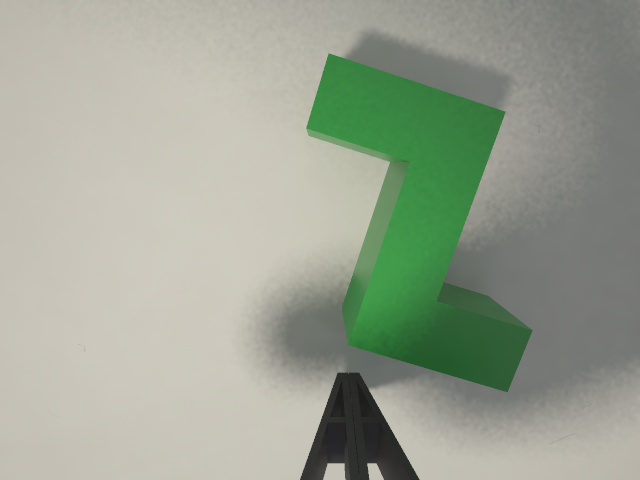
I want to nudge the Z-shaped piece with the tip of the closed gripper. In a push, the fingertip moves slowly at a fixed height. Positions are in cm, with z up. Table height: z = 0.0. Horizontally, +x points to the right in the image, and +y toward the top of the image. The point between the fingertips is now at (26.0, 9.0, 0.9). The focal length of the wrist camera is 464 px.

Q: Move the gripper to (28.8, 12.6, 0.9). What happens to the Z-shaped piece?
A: It slides, and turns counterclockwise by about 20° (seen from above).

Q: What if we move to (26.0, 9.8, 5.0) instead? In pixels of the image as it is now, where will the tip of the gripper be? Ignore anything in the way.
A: (359, 441)
